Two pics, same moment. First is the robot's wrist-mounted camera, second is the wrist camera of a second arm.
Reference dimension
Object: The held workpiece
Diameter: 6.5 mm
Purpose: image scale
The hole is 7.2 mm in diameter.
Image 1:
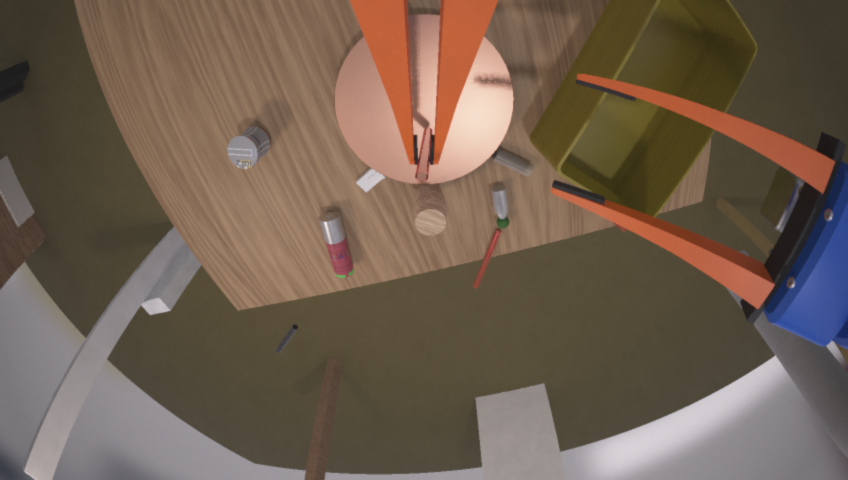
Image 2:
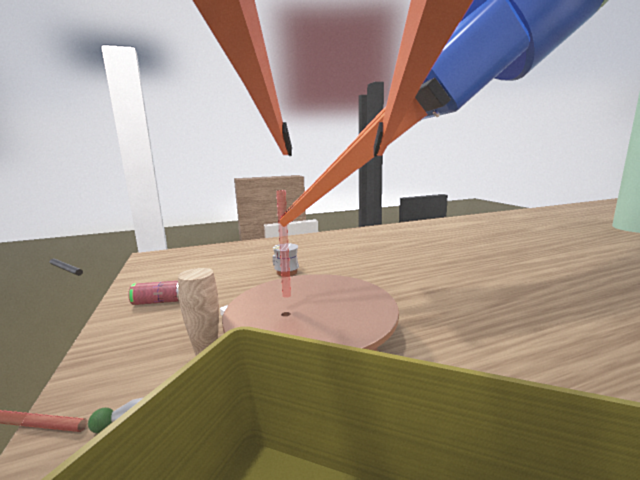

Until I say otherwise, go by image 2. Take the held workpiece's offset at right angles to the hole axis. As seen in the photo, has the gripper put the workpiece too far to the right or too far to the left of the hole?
It has put it too far to the right.
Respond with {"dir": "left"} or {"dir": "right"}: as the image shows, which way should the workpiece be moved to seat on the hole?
{"dir": "left"}
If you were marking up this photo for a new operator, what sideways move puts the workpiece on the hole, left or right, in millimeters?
Left, 2 mm
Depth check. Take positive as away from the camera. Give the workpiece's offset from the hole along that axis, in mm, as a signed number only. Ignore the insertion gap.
+8
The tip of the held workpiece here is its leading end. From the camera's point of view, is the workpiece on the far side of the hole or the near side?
The far side
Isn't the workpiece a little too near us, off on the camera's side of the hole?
No
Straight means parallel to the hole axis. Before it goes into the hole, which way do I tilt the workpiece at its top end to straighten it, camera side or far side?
Camera side
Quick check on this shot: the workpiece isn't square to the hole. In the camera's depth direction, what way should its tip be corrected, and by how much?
Away from the camera, 3°
